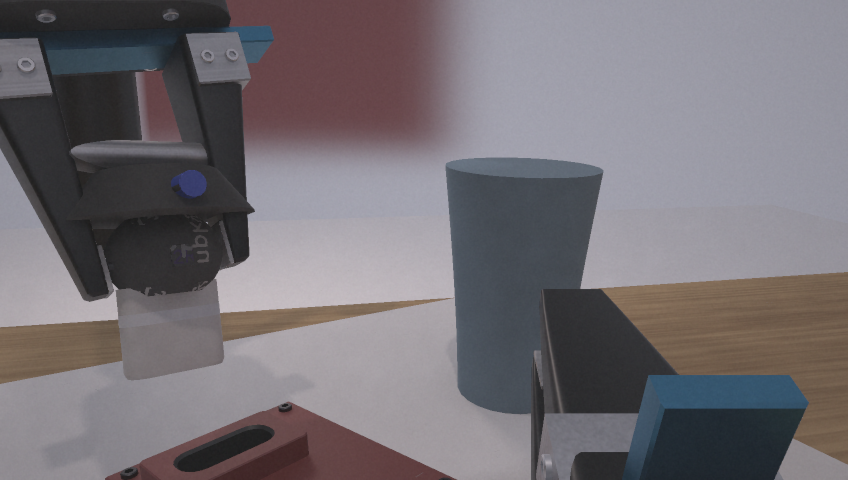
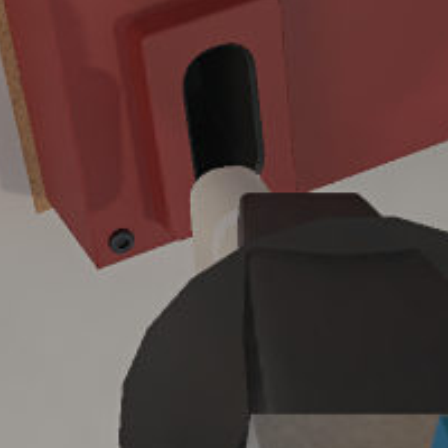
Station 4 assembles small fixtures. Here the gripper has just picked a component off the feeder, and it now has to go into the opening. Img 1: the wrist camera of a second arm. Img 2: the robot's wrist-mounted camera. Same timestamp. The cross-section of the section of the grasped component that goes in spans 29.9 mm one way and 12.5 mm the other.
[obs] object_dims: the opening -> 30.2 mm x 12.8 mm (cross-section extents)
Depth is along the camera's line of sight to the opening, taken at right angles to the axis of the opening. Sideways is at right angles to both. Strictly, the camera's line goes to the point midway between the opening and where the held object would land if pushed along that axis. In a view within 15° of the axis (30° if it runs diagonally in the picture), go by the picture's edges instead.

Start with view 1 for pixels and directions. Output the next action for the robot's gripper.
Swing the component's tail end 13 degrees toward the camera, pivoting on its tip. Turn it 5 degrees counterclockwise, as seen from its tail end. Shift the component 11.7 mm right and 8.9 mm toward the camera. Then slide it straight in.
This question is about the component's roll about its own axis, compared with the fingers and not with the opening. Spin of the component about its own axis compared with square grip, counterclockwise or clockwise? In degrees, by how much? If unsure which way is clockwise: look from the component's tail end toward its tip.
7 degrees counterclockwise
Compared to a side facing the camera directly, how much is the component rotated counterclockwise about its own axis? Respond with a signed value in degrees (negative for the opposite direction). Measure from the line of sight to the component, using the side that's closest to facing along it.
18
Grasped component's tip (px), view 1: (176, 370)
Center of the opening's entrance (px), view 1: (226, 446)
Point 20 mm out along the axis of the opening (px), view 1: (219, 387)
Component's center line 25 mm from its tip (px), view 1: (168, 291)
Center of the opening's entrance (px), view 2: (224, 123)
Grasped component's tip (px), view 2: (228, 243)
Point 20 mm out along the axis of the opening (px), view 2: (279, 171)
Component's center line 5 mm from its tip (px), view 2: (236, 257)
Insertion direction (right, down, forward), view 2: [-0.31, -0.43, 0.85]
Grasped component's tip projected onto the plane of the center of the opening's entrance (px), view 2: (166, 177)
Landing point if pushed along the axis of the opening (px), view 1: (185, 442)
